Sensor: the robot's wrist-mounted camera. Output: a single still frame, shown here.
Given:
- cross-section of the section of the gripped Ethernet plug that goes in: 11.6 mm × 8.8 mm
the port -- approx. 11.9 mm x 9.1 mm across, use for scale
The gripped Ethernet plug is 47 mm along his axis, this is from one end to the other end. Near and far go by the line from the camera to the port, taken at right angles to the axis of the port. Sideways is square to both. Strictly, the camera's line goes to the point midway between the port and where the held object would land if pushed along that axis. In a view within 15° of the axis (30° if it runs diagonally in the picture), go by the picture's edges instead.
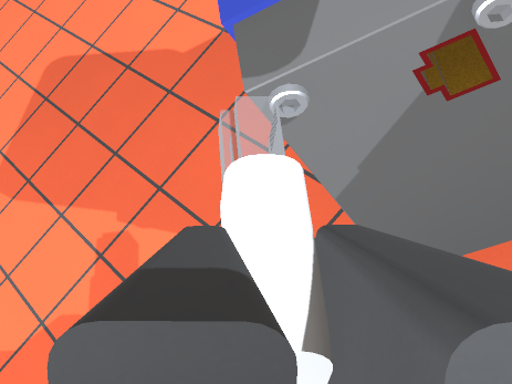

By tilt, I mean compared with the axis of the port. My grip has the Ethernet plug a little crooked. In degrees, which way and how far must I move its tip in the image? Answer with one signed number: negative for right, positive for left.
2.2°
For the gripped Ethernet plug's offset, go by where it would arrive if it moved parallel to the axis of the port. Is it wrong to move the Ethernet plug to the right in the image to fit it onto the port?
No
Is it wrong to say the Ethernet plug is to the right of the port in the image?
Yes
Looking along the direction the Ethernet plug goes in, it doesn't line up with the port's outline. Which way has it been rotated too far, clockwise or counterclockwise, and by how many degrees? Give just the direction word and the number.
clockwise 33.8
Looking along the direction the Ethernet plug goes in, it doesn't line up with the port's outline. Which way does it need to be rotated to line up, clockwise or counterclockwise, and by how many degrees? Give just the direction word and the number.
counterclockwise 33.8
